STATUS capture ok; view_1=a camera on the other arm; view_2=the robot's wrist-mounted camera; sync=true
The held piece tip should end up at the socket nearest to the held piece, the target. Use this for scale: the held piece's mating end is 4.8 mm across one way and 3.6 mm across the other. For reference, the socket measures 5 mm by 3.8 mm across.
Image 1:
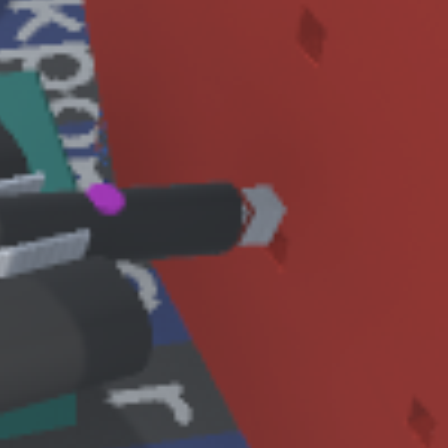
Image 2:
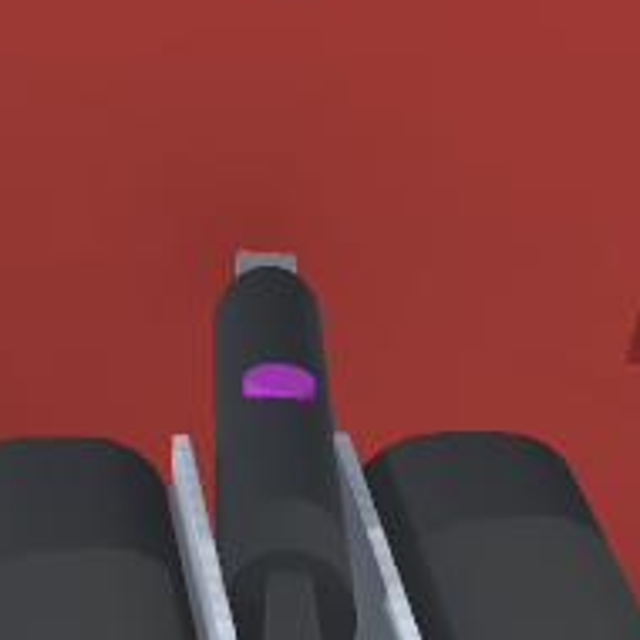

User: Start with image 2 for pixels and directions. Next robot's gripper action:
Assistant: Swing the held piece's rear end 20° away from the viewer, pivoting on its tip. Move the held piece 1.5 mm to the left and 5.9 mm away from the viewer. Then push it straight in.
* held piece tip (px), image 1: (270, 214)
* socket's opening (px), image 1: (275, 244)
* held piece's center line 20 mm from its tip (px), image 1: (108, 226)
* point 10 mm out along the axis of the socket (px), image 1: (196, 279)
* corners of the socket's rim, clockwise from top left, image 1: (268, 217), (287, 241), (282, 271), (263, 247)
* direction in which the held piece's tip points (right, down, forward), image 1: [0.82, -0.13, 0.56]
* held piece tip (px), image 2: (263, 286)
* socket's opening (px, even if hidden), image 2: (245, 336)
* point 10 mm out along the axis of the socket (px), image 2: (261, 449)
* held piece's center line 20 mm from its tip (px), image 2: (273, 432)
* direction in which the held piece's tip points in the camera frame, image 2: [0.13, -0.37, 0.92]
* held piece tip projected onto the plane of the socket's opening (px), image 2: (260, 267)
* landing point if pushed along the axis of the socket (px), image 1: (283, 208)
